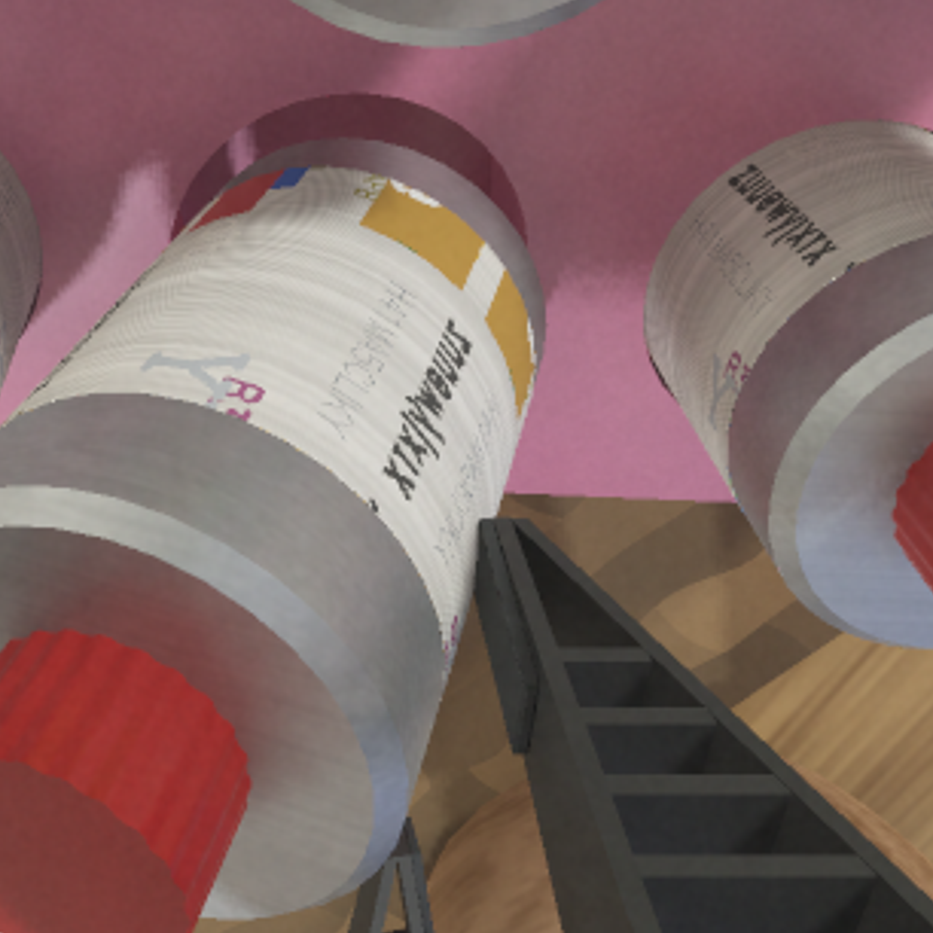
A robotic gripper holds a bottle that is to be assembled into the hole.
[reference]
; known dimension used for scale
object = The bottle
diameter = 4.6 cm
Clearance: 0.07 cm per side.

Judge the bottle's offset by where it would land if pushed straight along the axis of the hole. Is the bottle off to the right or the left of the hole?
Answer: It's off to the right.
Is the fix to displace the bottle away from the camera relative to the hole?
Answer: No
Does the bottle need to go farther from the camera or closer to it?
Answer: Closer to the camera, by 1.4 mm.
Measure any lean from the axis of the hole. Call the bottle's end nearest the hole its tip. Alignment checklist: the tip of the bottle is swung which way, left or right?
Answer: right
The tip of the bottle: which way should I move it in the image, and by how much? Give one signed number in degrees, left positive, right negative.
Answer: 20°
